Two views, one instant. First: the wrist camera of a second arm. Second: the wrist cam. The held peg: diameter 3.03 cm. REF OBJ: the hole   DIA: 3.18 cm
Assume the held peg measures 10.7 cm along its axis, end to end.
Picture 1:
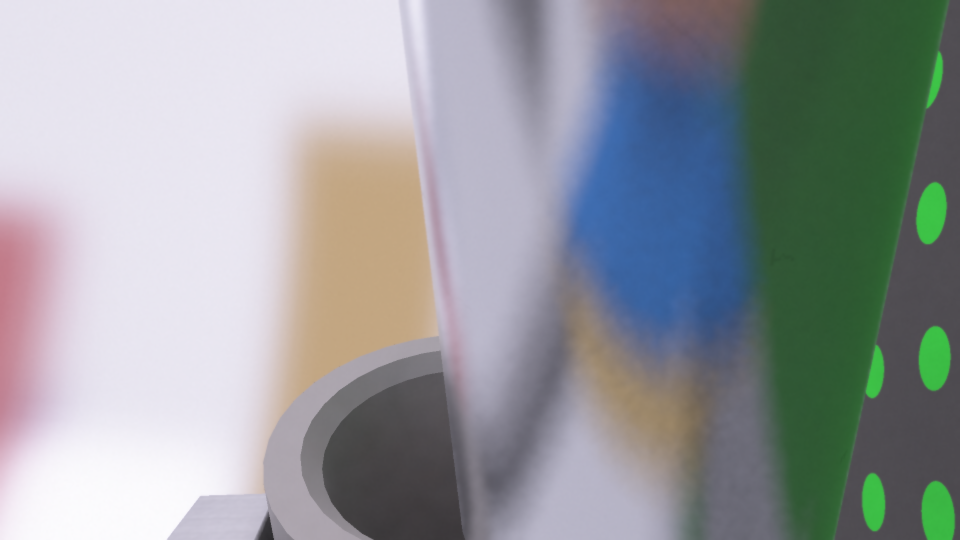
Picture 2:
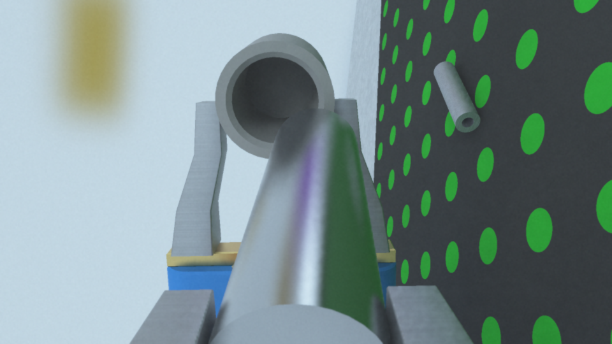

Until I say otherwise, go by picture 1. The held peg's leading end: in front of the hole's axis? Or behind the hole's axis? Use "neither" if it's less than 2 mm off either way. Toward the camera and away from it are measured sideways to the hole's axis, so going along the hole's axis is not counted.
in front
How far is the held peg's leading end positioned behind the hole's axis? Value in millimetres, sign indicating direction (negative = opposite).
-15
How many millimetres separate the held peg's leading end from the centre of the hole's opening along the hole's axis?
5 mm
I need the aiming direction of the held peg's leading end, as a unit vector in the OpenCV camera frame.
[0.08, 0.88, 0.47]
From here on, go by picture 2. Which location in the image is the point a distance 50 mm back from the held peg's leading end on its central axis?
(311, 213)
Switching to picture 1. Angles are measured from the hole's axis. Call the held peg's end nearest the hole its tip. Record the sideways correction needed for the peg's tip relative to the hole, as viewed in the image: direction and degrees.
Left, 2.5°
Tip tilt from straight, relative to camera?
3.6° away from the camera.
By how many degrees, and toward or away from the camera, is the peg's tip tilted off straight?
3.6 degrees, away from the camera.
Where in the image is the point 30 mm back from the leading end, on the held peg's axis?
(648, 163)
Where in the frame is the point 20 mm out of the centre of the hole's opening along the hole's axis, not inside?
(462, 265)
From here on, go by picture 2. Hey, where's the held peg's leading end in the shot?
(315, 148)
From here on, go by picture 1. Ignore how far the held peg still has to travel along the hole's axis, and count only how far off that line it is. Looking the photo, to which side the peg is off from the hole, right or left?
Right
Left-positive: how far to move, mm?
16 mm
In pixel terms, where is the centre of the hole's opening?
(469, 433)
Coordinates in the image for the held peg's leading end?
(636, 496)
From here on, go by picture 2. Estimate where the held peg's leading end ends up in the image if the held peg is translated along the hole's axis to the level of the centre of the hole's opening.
(315, 144)
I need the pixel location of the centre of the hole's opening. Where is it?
(274, 102)
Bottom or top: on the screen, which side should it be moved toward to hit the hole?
top
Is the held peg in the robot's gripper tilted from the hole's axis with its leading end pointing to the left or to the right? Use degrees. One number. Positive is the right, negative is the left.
2.8
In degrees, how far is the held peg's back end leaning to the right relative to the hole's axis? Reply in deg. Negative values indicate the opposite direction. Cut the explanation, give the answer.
-2.8
